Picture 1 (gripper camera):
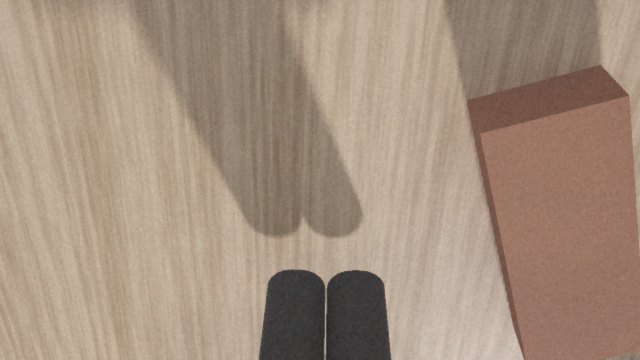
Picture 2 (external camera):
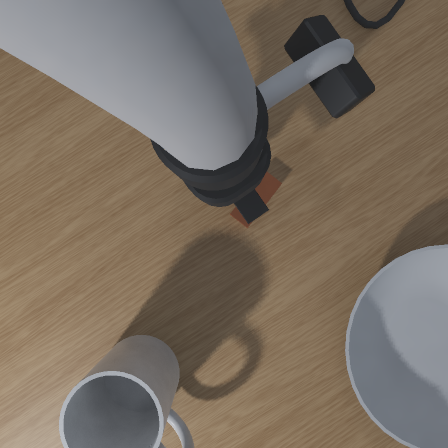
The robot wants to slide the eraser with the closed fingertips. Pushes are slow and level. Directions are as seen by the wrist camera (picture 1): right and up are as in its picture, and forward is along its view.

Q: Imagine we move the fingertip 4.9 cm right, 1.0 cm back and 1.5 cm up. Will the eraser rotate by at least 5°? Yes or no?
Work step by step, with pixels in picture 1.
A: The push goes from [326, 286] to [624, 205].
In picture 1, it goes mostly right.
The center of mass is at [561, 233].
The push's line passes above the center of mass.
Pushing right, above the center of mass, turns it clockwise.
Answer: Yes
